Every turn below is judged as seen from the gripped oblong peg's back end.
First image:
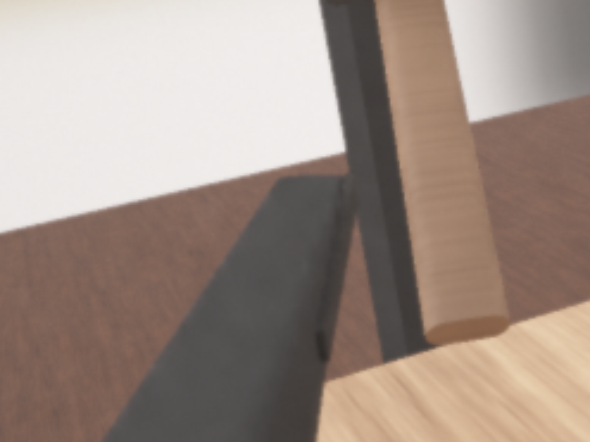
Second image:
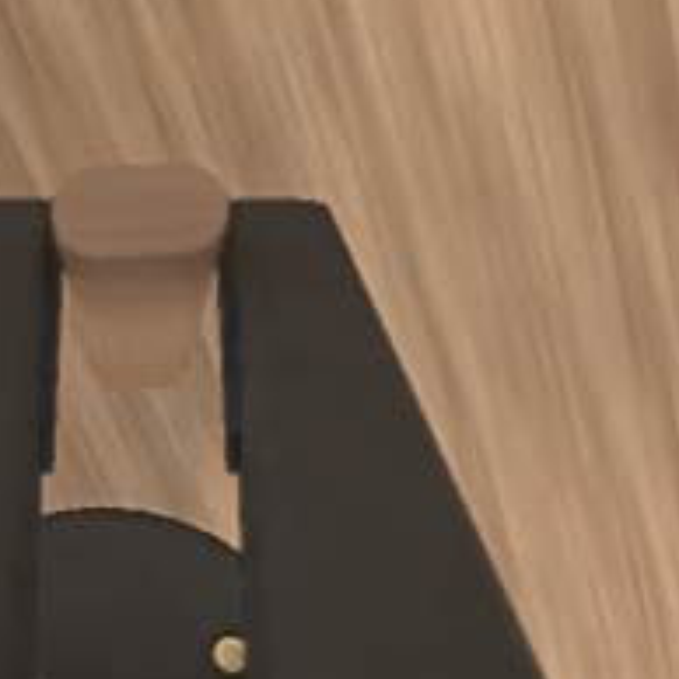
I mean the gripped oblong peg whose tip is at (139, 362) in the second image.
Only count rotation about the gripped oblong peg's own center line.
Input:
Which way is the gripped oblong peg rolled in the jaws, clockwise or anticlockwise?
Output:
Anticlockwise
